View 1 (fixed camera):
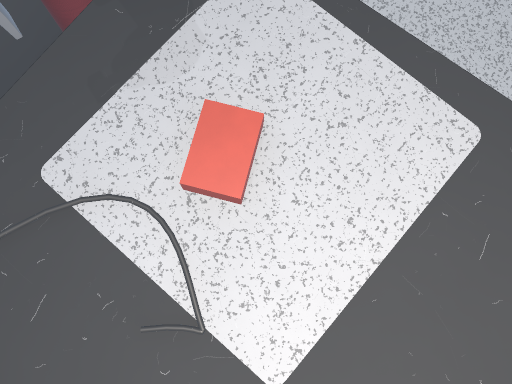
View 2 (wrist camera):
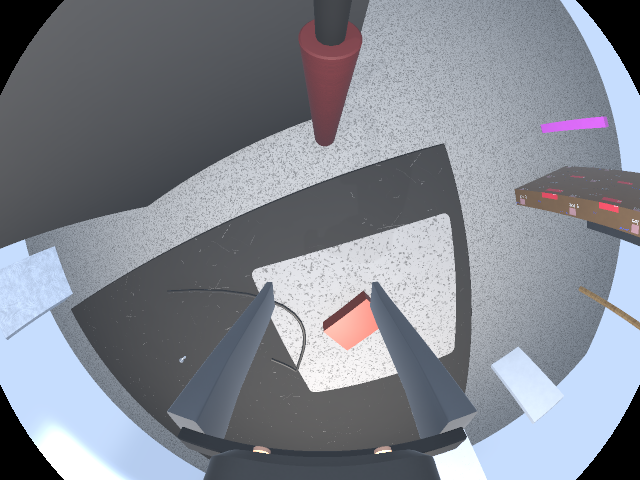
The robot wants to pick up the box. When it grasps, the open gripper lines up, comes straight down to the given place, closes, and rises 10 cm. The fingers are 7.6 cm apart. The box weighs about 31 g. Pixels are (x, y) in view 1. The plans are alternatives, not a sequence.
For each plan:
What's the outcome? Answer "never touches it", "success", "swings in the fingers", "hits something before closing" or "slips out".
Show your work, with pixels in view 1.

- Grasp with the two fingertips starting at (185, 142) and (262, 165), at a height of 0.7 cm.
Way in: clear.
The fingers overlap it by 2.0 cm from their tips.
Width at the pads: 5.6 cm
Once gripped, the pads press on it head-on.
Weight: about 31 g
Center of mass: (223, 152), 0.1 cm horizontally from the middle of where it's gripped
The pads can hold that.
Answer: success

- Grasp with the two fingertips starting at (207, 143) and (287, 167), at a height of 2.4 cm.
Way in: a finger hits the box at (198, 153).
Answer: hits something before closing

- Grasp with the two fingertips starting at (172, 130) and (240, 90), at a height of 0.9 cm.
Way in: clear.
The fingers overlap it by 1.7 cm from their tips.
They meet a corner or a slope.
That's too steep for friction to hold.
Answer: slips out
